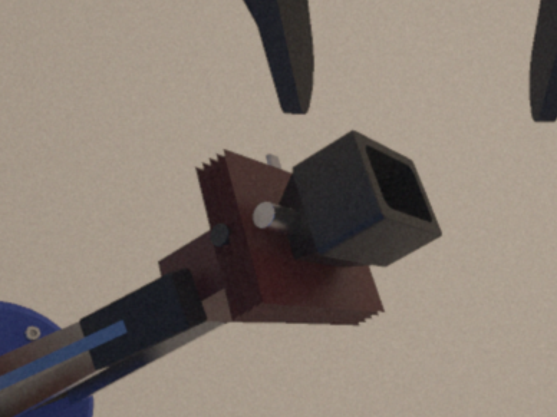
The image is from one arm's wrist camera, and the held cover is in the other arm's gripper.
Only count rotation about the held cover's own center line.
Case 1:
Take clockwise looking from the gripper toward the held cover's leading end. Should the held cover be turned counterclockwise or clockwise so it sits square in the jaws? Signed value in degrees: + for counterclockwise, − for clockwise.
-15
